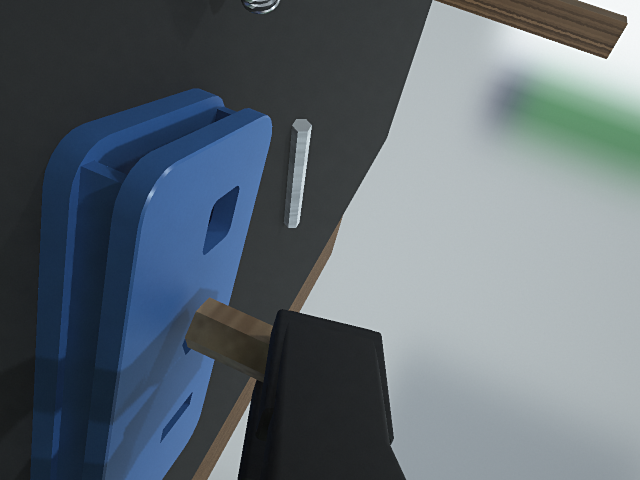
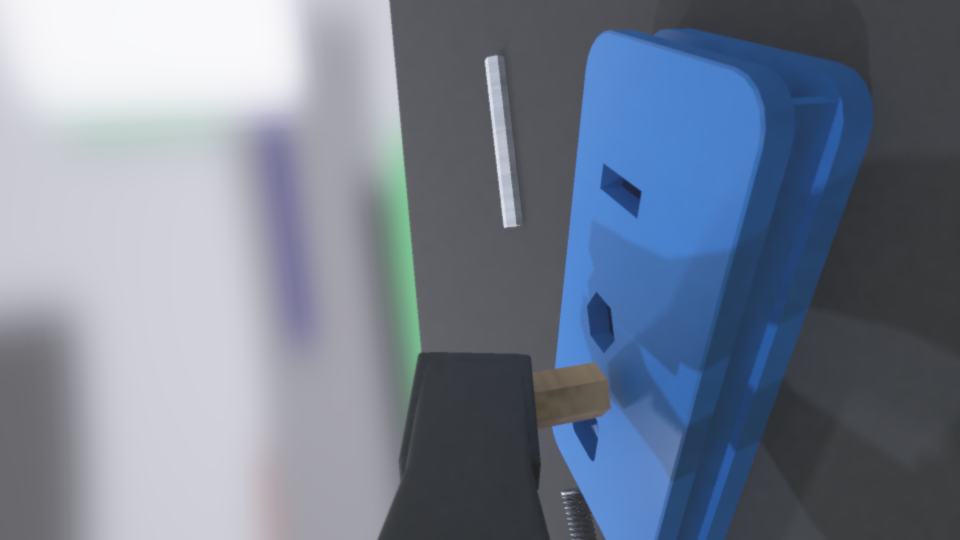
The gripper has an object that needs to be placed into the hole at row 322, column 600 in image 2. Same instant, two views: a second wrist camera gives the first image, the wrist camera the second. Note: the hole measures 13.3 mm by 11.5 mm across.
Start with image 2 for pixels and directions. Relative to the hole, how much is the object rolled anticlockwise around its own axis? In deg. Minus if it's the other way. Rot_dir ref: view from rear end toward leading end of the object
0.3

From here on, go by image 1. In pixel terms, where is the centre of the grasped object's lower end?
(198, 322)

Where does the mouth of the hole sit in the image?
(196, 329)

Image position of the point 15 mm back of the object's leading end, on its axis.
(262, 351)

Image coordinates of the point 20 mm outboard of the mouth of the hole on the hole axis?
(273, 364)

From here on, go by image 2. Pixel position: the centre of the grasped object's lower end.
(598, 389)

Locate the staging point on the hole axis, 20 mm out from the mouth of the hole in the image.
(510, 336)

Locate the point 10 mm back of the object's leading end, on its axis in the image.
(553, 397)

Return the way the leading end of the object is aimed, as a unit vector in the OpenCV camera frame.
[0.96, -0.12, 0.24]

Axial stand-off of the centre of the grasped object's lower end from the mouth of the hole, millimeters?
3.4 mm

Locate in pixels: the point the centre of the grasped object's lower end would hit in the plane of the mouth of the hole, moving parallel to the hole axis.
(613, 386)

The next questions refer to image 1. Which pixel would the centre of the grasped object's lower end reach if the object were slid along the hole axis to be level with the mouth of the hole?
(184, 315)

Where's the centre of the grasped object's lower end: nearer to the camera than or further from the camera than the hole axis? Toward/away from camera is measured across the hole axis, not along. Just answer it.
Nearer

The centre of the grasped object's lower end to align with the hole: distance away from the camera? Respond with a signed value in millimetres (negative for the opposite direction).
13.4
